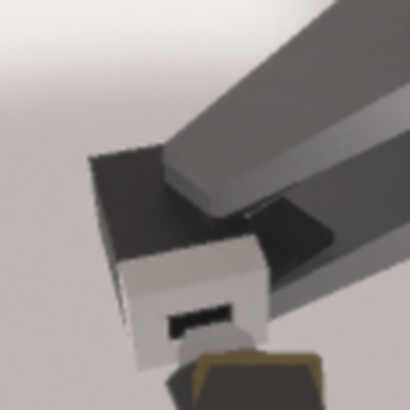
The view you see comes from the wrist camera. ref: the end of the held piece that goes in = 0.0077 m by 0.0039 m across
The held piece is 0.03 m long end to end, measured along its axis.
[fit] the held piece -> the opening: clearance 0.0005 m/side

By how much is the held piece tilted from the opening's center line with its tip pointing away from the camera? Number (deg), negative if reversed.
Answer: 0
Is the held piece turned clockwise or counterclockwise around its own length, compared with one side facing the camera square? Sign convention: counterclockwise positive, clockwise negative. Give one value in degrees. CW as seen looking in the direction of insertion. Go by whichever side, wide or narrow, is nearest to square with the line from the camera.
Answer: -10
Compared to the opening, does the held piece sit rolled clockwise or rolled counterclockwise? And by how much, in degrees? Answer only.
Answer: 0°
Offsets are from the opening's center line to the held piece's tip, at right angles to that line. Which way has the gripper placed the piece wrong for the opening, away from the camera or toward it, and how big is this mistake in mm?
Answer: Toward the camera, 19 mm.
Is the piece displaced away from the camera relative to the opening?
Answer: No
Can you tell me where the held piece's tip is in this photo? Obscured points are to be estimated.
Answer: [207, 332]
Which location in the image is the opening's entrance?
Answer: [201, 321]
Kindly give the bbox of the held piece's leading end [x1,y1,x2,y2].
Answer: [186, 321, 228, 344]
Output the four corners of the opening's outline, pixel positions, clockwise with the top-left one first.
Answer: [167, 316], [233, 302], [233, 327], [169, 341]
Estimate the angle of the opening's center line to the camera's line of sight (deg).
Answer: 49°
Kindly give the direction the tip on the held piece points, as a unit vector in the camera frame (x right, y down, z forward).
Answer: [-0.27, -0.69, 0.66]
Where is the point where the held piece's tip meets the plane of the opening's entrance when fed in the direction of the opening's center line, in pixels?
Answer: [168, 216]
